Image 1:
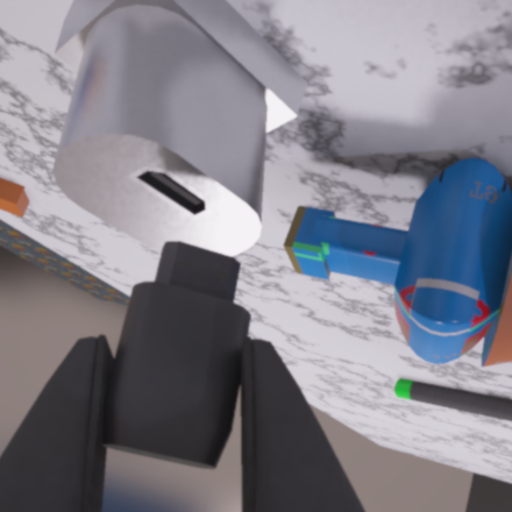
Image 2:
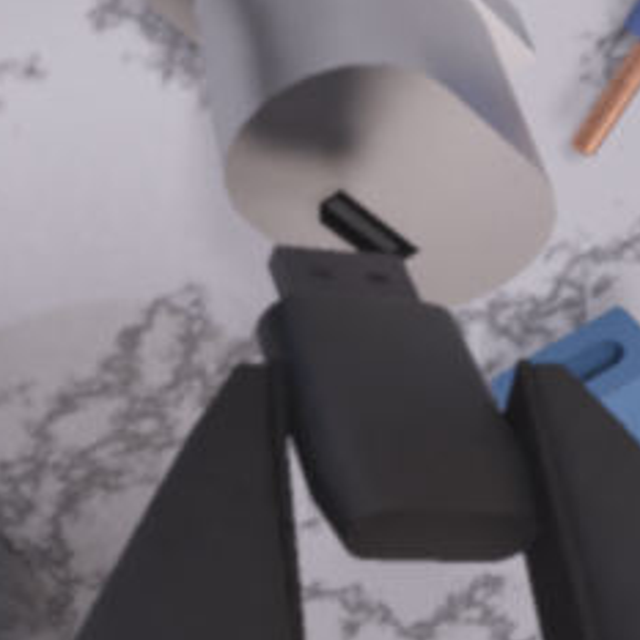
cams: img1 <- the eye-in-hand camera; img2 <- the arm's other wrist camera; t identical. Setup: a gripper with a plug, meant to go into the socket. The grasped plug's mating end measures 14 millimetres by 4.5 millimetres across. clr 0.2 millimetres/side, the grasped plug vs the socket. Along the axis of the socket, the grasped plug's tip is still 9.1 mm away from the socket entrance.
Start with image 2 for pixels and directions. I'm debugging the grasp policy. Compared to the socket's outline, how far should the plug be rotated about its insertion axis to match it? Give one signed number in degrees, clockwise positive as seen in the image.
30°
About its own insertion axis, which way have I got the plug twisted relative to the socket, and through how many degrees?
Counterclockwise, through 30 degrees.
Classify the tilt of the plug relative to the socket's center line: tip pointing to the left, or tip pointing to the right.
left
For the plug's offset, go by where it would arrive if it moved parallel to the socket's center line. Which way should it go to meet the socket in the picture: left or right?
Right
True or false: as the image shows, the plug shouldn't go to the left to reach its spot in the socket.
True
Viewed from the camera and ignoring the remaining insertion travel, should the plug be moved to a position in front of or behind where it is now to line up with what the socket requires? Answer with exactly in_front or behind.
behind
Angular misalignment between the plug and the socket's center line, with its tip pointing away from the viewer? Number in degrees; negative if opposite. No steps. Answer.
3
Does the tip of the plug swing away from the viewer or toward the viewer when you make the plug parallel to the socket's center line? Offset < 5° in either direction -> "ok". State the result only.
ok
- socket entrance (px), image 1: (175, 192)
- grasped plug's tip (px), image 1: (203, 252)
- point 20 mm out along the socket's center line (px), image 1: (161, 293)
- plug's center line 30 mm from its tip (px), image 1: (167, 422)
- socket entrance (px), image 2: (364, 231)
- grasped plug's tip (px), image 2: (330, 265)
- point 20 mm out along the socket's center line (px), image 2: (401, 372)
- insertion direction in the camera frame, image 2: [-0.08, -0.72, 0.69]
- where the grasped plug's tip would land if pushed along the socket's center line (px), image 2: (316, 203)
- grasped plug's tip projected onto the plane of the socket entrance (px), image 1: (207, 210)
